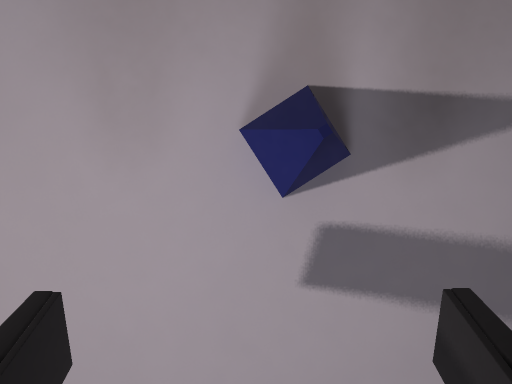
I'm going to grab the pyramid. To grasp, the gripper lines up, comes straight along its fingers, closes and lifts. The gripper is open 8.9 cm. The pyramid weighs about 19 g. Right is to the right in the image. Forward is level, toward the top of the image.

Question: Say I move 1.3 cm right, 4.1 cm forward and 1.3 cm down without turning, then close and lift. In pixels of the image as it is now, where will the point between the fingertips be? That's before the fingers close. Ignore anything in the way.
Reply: [301, 156]

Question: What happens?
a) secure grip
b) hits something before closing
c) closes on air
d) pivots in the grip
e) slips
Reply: a
